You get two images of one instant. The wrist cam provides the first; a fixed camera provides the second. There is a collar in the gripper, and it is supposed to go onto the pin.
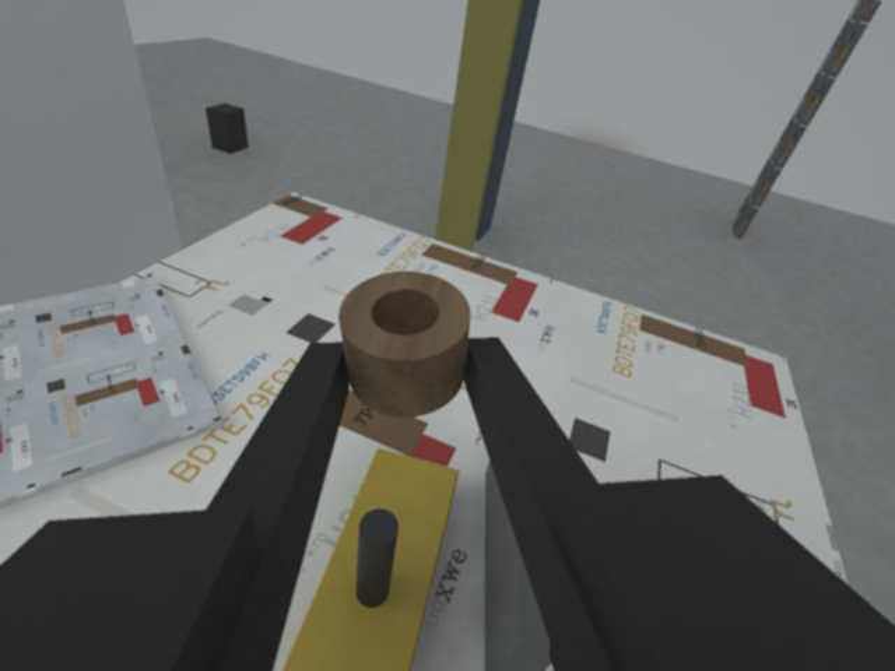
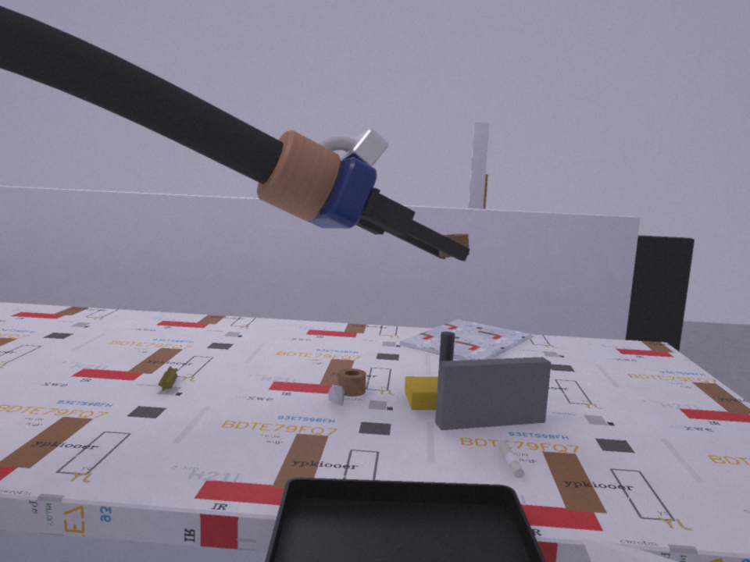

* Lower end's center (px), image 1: (407, 370)
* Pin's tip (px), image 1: (378, 526)
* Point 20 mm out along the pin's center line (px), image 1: (381, 497)
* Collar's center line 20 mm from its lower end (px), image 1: (405, 315)
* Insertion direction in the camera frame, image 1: [-0.15, 0.77, 0.62]
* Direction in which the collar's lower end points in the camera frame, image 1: [-0.06, 0.71, 0.70]
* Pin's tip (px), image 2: (447, 333)
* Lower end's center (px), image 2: (454, 255)
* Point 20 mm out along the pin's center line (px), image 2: (449, 315)
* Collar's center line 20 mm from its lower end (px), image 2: (453, 236)
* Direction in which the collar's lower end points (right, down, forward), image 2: [0.08, 0.99, 0.12]
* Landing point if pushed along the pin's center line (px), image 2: (449, 334)
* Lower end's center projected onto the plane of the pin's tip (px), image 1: (387, 528)
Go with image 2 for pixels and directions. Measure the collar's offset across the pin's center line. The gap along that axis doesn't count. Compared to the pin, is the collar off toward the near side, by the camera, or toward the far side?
Toward the near side, 3 mm.
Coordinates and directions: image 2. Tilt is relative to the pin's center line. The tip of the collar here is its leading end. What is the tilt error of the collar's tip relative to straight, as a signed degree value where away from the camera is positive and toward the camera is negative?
-3°
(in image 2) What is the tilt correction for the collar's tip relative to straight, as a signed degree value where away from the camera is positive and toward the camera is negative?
+3°
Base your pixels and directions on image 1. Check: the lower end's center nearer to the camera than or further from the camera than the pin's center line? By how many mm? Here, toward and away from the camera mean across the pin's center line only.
0 mm
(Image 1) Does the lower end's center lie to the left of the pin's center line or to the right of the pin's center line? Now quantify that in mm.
Right, 3 mm
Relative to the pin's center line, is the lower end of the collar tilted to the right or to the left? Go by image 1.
Right
